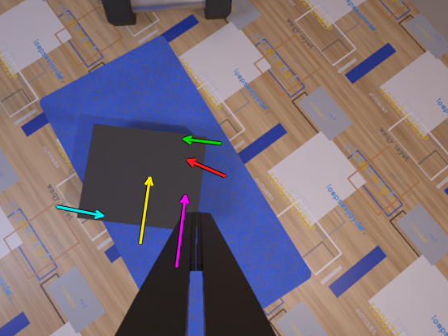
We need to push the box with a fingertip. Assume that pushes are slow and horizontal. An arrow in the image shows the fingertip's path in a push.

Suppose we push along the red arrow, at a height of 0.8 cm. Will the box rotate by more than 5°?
Yes
